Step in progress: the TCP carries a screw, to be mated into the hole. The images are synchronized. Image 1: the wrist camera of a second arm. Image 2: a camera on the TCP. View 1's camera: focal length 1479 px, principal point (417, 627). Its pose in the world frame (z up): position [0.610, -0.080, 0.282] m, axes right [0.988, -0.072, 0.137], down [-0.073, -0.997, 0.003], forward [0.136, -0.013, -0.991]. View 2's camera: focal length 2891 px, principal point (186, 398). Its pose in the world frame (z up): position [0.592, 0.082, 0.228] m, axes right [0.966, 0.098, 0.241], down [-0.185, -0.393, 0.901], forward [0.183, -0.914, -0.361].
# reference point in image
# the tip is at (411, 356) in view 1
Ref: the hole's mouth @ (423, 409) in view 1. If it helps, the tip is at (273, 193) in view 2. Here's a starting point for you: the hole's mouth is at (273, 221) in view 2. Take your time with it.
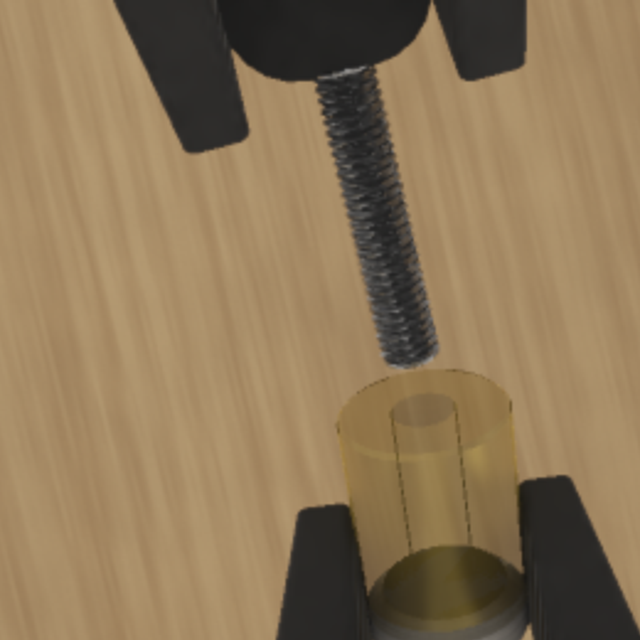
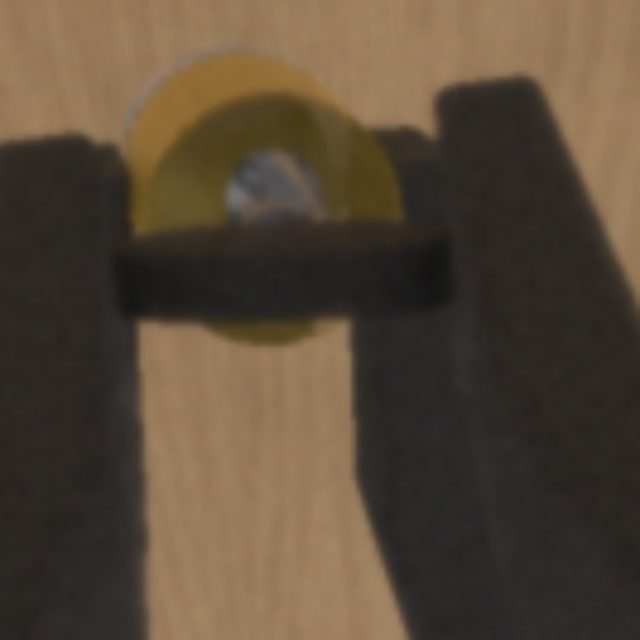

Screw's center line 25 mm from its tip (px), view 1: (337, 47)
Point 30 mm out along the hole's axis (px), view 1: (376, 37)
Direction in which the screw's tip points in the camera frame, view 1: [0.21, 0.80, 0.56]
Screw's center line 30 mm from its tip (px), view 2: (283, 273)
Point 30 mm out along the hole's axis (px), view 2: (349, 340)
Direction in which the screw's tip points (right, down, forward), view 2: [0.01, -0.19, 0.98]
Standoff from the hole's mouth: 3.8 mm
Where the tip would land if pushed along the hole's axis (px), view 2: (265, 182)
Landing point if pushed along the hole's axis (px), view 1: (417, 396)

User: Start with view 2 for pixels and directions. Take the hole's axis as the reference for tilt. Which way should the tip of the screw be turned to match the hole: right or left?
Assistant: Left

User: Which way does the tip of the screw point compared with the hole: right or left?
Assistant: Right

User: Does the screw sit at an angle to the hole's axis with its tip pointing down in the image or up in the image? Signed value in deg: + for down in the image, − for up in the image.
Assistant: 3

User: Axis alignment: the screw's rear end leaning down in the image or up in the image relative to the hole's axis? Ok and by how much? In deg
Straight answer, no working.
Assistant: Up, 3°

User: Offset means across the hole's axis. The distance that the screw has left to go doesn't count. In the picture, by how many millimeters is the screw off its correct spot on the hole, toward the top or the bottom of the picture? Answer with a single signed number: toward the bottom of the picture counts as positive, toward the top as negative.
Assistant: -2.3 mm

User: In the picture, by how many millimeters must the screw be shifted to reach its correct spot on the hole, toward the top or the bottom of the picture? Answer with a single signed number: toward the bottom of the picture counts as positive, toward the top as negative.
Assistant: +2.3 mm

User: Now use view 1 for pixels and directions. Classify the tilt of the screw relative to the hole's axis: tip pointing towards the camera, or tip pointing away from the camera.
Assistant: Towards

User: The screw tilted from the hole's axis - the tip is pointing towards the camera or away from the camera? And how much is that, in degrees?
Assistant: Towards, 3°

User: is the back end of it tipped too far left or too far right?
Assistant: left
